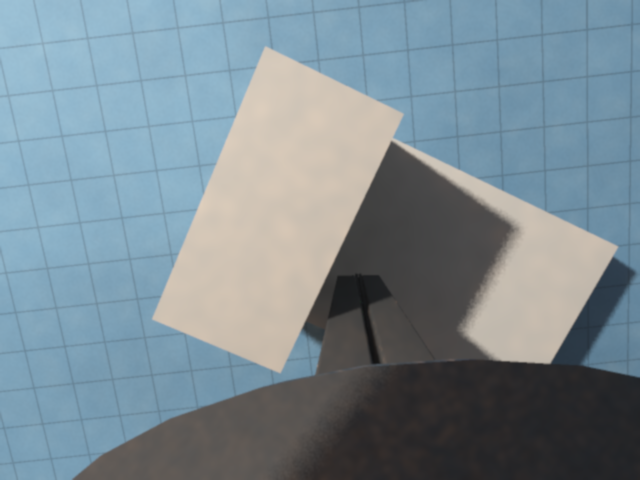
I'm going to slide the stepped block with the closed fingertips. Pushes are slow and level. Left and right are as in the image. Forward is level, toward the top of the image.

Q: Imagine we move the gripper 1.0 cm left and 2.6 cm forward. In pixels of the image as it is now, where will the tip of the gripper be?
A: [316, 177]

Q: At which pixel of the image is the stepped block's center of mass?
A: [362, 240]

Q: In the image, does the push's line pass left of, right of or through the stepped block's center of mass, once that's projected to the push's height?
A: Left of it

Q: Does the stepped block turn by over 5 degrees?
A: Yes.
